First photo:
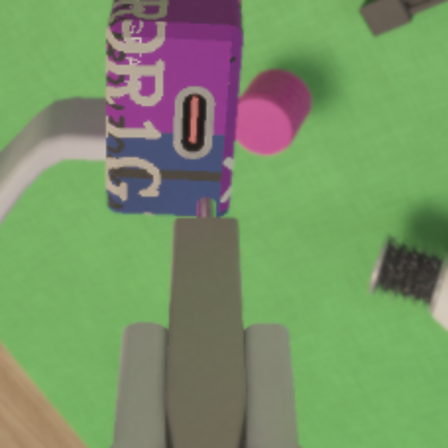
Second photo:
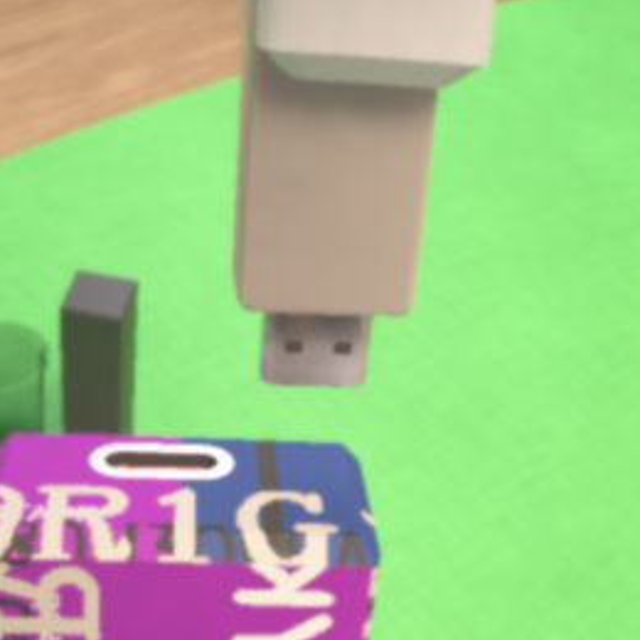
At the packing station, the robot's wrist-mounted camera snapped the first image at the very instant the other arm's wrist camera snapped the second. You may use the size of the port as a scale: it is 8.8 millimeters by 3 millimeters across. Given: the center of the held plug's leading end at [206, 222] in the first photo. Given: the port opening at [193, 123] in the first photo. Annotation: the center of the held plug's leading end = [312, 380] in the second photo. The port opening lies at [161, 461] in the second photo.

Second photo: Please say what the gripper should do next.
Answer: Twist the held plug 3 degrees clockwise, as seen from its rear end. Shift the held plug 11 mm left and 3 mm toward the camera. Then push it straight in.
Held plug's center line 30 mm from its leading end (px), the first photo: [205, 387]
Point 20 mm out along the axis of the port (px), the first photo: [191, 212]
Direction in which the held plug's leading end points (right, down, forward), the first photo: [-0.03, -0.66, 0.75]
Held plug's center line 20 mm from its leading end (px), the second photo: [333, 124]
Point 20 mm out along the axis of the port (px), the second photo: [167, 210]
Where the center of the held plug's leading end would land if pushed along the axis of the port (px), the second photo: [305, 452]
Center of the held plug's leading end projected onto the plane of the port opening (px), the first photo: [206, 195]
